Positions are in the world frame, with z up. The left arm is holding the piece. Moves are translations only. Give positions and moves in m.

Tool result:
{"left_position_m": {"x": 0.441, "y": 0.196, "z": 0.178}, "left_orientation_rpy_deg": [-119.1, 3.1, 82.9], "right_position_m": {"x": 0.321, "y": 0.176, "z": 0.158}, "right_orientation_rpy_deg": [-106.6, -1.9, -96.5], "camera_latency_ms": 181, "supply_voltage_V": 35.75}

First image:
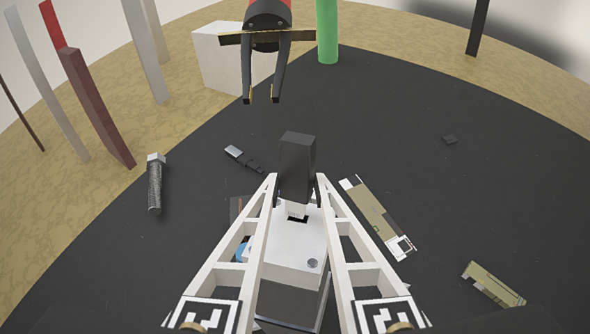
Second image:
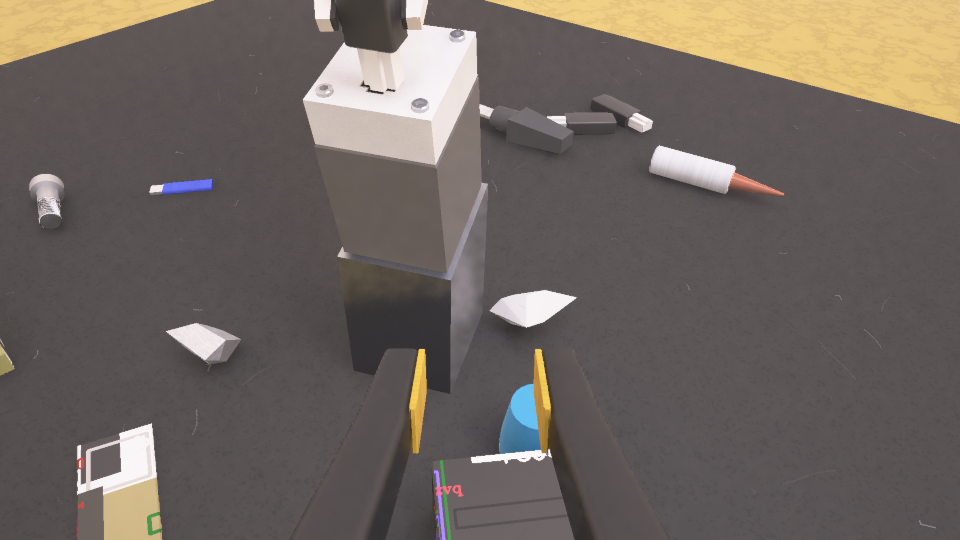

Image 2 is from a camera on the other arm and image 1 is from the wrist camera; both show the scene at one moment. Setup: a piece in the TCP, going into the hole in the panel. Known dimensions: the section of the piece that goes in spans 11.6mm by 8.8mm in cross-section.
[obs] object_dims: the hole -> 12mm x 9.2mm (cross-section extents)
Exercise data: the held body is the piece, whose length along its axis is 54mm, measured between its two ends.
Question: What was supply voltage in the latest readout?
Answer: 35.75 V
